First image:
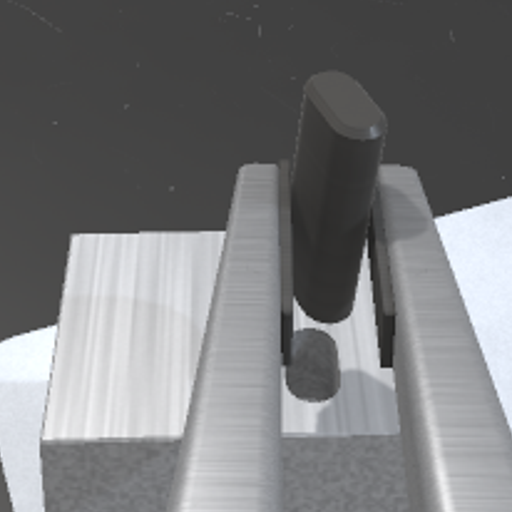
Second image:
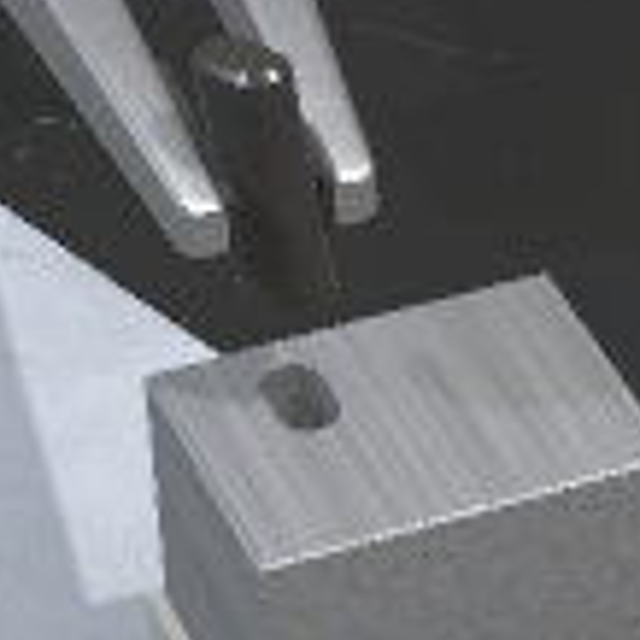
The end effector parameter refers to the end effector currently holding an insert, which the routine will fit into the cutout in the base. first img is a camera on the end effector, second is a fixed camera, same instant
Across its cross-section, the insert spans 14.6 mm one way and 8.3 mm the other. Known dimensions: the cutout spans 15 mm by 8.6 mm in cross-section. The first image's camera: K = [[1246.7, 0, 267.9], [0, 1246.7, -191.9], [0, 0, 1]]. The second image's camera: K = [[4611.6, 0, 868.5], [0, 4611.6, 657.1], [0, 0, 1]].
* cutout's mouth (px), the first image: (311, 364)
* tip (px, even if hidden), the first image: (314, 290)
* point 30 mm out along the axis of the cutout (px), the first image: (316, 208)
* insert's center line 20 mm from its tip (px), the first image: (331, 190)
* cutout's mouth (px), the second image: (300, 397)
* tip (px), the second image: (290, 296)
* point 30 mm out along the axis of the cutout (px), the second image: (287, 212)
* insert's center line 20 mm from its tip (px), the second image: (263, 167)
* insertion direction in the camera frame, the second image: [-0.02, 0.76, 0.65]
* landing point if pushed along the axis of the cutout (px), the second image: (297, 392)
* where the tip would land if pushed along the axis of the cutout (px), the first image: (312, 370)

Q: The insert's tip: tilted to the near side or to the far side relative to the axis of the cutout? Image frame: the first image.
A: far side

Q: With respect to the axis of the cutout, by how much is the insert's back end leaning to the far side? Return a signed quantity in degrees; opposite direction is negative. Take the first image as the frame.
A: -4

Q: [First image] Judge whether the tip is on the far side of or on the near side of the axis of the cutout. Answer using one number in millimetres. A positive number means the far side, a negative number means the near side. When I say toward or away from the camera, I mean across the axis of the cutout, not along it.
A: -1.3

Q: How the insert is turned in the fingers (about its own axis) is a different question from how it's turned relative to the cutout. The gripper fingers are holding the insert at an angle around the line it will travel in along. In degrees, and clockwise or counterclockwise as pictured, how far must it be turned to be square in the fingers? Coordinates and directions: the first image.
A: 27 degrees, clockwise

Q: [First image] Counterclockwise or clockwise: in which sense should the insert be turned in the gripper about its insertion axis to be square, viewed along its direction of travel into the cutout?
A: Clockwise

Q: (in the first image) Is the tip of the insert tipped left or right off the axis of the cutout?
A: left

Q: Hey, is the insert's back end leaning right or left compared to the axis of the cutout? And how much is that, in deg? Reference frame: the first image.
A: right, 6°

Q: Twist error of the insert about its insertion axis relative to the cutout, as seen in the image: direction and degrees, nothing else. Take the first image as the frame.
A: counterclockwise 25°

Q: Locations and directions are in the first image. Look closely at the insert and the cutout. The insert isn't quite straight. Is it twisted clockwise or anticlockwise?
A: anticlockwise
